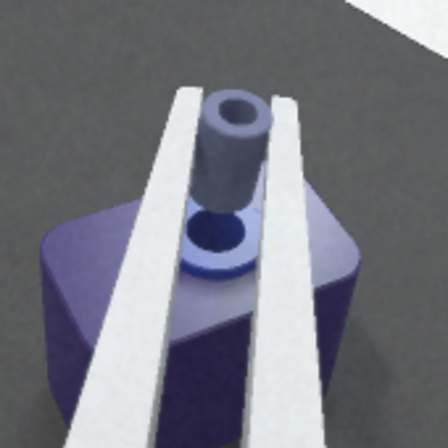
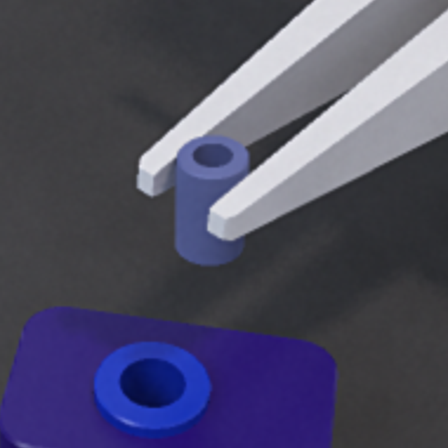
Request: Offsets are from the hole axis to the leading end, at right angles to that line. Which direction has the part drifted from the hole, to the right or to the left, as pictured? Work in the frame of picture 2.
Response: It has drifted to the right.
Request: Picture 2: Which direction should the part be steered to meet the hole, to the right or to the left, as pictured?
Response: It should be steered to the left.
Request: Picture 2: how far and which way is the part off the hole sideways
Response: 7.6 mm right
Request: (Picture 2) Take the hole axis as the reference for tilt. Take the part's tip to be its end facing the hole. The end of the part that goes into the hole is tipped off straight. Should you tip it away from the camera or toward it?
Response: away
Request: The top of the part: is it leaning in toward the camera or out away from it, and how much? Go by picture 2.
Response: Out away from the camera, 3 degrees
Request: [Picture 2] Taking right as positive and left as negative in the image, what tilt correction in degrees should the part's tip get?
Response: -4°
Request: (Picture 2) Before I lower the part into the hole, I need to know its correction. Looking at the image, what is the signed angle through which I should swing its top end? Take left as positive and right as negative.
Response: -4°
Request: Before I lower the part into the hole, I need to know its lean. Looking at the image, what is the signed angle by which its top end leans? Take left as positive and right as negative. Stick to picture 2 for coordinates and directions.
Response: 4°
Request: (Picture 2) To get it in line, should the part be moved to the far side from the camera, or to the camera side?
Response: To the camera side, 10.7 mm.
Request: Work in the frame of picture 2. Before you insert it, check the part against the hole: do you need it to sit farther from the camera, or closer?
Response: Closer
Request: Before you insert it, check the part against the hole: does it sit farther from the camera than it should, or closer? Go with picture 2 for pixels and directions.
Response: Farther
